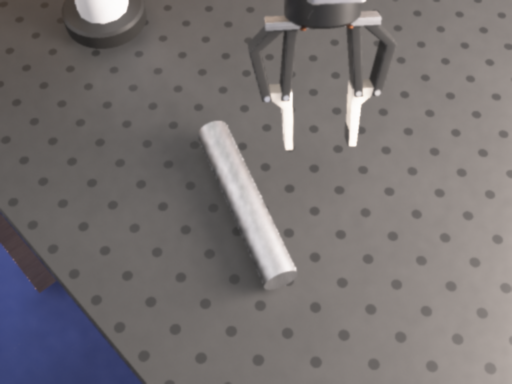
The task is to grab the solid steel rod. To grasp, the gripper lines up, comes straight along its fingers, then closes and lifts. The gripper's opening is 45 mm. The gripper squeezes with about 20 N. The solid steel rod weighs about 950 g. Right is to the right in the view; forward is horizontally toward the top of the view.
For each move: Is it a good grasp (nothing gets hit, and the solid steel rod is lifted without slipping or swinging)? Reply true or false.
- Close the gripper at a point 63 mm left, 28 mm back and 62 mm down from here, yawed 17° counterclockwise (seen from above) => true
